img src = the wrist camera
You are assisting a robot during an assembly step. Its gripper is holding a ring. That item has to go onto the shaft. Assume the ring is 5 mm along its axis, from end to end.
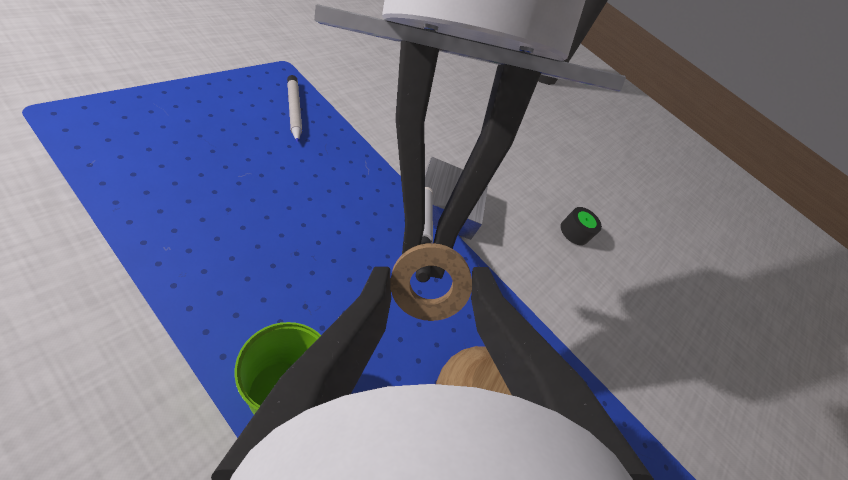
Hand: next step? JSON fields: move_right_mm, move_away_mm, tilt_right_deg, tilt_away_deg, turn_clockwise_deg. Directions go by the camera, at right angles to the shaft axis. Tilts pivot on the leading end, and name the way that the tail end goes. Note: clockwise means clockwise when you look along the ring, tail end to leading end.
{"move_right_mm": -3.5, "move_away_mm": 2.9, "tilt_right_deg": 0, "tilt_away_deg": 0, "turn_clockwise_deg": 0}
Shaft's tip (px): [422, 277]
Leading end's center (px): [431, 280]
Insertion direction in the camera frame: [0.02, -0.36, 0.93]
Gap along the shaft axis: 9 mm
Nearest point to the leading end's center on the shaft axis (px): [422, 286]
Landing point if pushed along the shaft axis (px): [431, 271]
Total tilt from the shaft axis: 0 degrees
